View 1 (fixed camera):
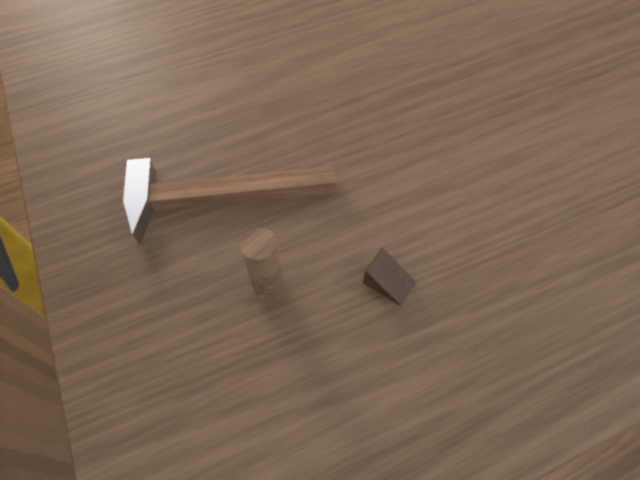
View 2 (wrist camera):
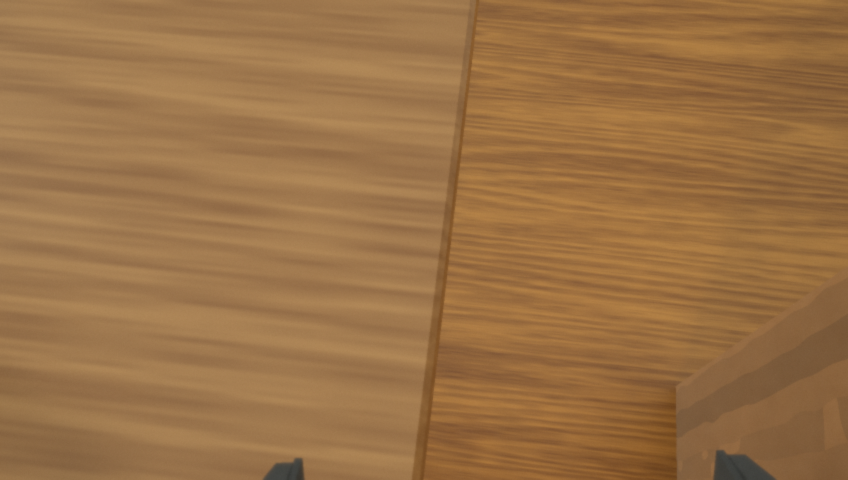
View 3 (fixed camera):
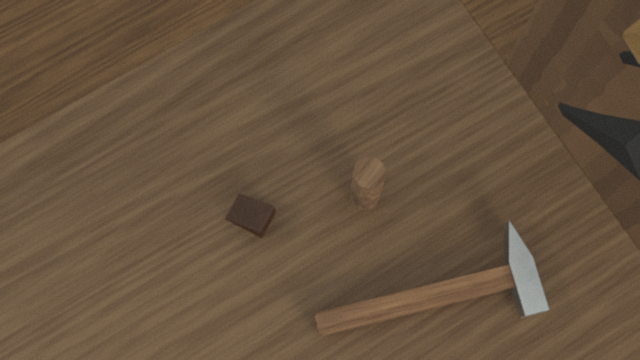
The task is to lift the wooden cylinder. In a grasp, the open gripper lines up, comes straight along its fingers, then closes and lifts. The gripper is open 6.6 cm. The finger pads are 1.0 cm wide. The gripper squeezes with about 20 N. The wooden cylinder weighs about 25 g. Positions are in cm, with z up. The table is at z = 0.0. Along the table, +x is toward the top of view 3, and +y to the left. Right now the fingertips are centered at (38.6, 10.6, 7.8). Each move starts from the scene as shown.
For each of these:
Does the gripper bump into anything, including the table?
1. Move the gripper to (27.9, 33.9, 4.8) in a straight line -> Yes.
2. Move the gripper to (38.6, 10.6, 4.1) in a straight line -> No.
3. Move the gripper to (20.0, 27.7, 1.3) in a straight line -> Yes.
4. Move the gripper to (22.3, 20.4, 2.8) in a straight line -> No.
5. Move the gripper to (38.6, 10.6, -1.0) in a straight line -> Yes.
